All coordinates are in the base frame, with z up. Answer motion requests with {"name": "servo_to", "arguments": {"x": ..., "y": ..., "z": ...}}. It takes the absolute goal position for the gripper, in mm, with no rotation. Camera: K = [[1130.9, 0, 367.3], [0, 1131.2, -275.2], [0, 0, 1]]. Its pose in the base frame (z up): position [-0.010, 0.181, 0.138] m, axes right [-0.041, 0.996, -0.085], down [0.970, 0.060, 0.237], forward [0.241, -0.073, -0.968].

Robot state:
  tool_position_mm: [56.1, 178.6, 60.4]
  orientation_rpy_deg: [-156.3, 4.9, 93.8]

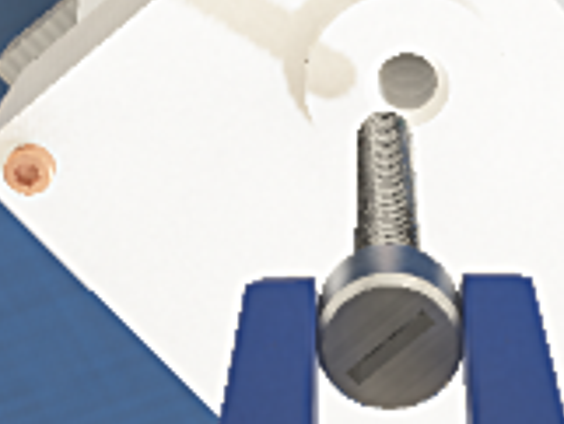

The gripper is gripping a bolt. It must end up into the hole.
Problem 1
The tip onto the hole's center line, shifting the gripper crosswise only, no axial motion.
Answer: {"name": "servo_to", "arguments": {"x": 53.7, "y": 181.0, "z": 60.0}}

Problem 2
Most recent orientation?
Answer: [-156.3, 4.9, 93.8]
